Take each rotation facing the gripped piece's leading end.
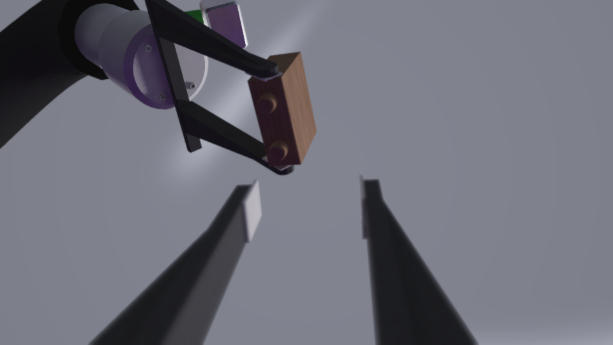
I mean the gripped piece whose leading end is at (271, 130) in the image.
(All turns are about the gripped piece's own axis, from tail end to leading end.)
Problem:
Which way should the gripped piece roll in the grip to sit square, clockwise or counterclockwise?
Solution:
clockwise

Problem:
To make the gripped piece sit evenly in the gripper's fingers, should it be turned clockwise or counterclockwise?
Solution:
clockwise
